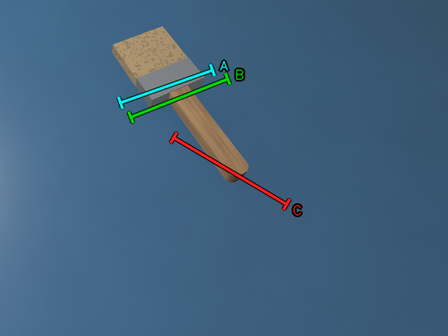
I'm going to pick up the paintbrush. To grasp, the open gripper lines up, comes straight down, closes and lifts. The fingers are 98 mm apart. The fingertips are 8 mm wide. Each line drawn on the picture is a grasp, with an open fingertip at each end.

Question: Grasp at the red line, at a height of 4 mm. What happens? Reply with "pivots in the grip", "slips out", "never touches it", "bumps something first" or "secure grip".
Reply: slips out
